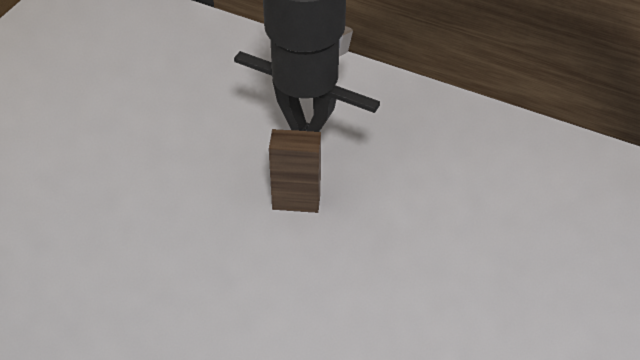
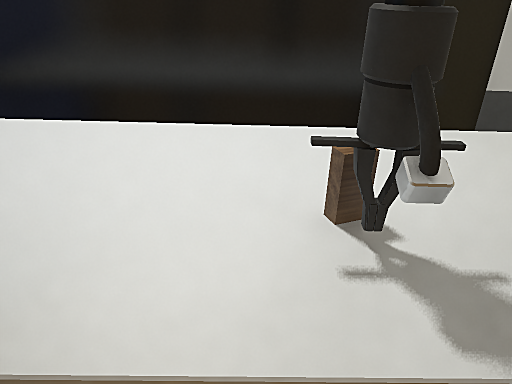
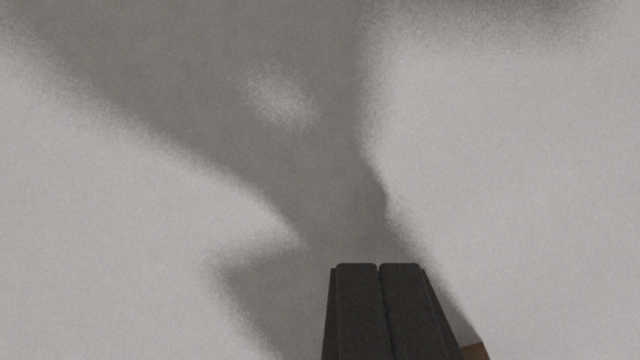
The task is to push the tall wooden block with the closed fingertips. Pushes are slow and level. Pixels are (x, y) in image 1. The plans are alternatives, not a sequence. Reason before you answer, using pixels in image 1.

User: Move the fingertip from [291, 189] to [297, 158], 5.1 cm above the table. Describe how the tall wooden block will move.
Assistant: Center of mass: [295, 172]
The push is 5.1 cm up, and the edge of the base is 1.1 cm past the center of mass.
Tipping takes table friction over about 0.2, and most tables have more.
Answer: It starts to tip over.

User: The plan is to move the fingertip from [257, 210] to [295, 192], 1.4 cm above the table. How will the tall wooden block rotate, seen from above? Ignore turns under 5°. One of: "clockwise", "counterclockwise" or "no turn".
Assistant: Center of mass: [295, 172]
Looking along the push, its line passes 0.1 cm right of the center of mass.
The fingertip meets that side 51° from head-on, so it slides along it, and the force ends up left of the center of mass.
That turns it clockwise.
Answer: clockwise
